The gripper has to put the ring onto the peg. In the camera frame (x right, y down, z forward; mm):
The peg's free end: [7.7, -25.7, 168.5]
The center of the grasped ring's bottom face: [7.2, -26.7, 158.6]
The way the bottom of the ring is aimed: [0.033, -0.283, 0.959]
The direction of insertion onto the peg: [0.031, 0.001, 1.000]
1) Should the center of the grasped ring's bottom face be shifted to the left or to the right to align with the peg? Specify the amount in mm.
0 mm

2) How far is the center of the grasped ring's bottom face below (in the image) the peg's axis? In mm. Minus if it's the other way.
-1

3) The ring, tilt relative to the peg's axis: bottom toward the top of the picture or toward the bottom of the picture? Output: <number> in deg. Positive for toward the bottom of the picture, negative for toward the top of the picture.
-16.5
